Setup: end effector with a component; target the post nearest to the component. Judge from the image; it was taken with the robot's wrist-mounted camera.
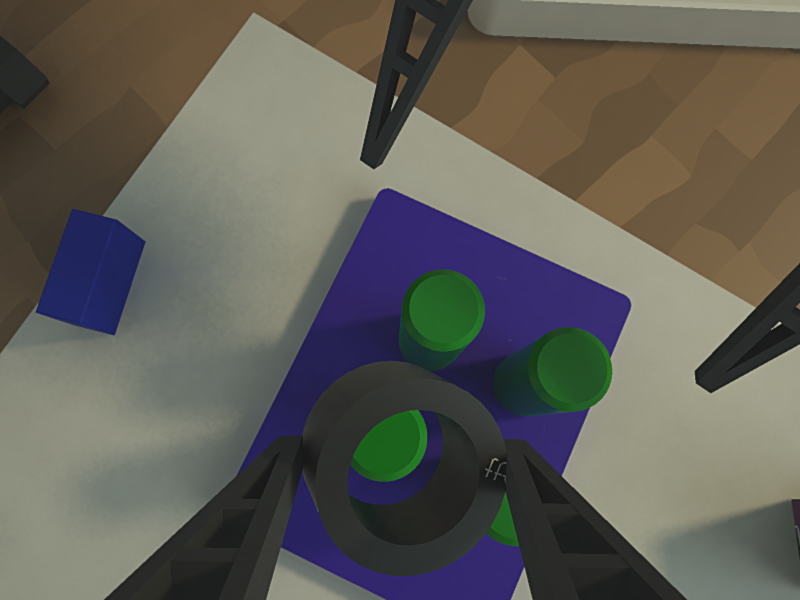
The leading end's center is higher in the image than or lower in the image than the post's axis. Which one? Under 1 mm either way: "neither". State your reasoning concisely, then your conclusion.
Leading end at (386, 446), post at (384, 437)
Gap along the axis ≈ 44.8 mm
Pushed straight on, it lands at (387, 442)
Its miss has a component of 5.1 px down in the image
Scale that way ≈ 3.96 px/mm
Offset = 5.1 / 3.96 = 1.3 mm
So: Lower
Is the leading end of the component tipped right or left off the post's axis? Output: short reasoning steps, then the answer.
Leading end at (386, 446)
10 mm back along its center line: (400, 461)
If it were straight, that would be at (386, 447)
The difference has a component of 14.0 px right
At about 5.57 px/mm, that's 14.0 / 5.57 = 2.5 mm
Its back end leans asin(2.5 / 10) = 14° that way, so its leading end points left
So: Left
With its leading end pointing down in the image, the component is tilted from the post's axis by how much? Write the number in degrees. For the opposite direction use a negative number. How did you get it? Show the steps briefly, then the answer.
Leading end at (386, 446)
10 mm back along its center line: (400, 461)
If it were straight, that would be at (386, 447)
The difference has a component of 13.9 px down in the image
At about 5.71 px/mm, that's 13.9 / 5.71 = 2.4 mm
Its back end leans asin(2.4 / 10) = 14° that way, so its leading end points up in the image
So: -14
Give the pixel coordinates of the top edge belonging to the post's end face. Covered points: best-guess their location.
(384, 400)
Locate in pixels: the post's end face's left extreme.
(348, 437)
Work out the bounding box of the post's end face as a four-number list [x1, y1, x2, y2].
[348, 400, 419, 474]
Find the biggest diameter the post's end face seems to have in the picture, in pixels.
73 px
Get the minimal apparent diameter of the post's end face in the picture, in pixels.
71 px
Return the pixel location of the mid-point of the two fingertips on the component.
(401, 452)
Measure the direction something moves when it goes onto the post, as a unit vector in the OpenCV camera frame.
[-0.01, 0.19, 0.98]
